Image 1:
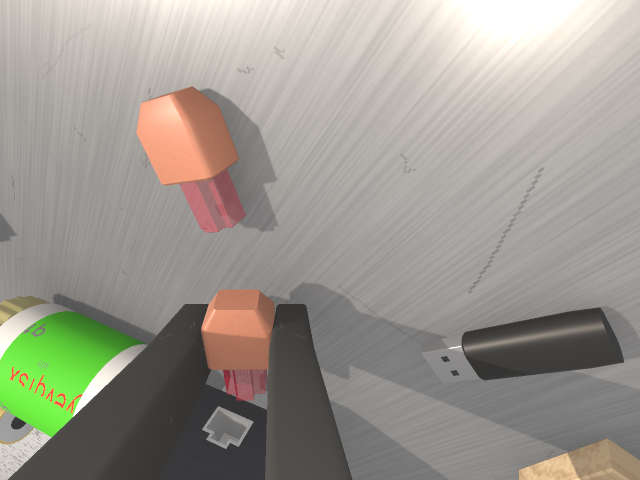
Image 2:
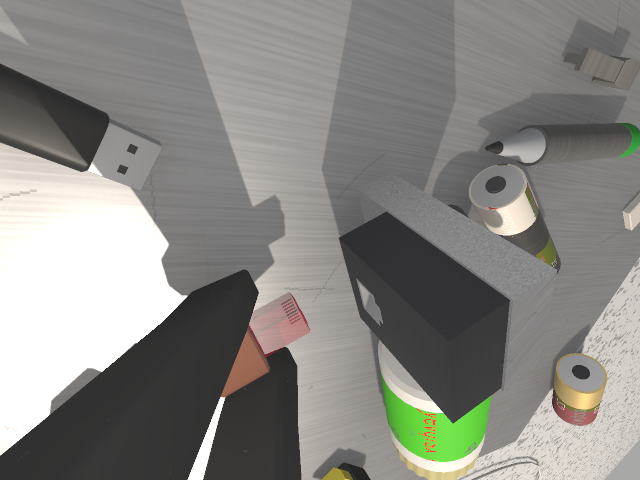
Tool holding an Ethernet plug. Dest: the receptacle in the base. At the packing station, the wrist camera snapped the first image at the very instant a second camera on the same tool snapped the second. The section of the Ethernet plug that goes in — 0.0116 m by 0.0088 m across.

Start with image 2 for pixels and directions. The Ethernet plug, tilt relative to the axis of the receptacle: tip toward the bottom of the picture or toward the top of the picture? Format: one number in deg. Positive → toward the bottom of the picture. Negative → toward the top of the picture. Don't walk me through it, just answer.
1
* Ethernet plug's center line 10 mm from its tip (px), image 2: [269, 328]
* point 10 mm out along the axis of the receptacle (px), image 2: [341, 318]
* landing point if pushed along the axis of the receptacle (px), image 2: [356, 278]
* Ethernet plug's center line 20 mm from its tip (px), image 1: [242, 340]
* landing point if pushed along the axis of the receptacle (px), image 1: [253, 420]
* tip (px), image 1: [247, 385]
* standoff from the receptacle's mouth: 20 mm
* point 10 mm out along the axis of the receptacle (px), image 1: [224, 408]
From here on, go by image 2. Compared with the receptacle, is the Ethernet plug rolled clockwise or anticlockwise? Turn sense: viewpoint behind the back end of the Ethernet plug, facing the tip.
anticlockwise
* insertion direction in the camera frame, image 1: [-0.01, 0.82, 0.58]
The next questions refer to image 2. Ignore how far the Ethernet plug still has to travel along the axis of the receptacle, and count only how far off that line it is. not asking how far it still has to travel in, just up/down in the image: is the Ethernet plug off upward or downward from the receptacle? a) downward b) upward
b
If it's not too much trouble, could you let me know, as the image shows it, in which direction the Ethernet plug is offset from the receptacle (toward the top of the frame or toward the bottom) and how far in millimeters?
Toward the top of the frame, 8 mm
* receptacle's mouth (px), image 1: [228, 425]
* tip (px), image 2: [300, 311]
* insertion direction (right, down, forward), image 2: [0.85, -0.46, 0.24]
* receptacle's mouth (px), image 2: [368, 302]
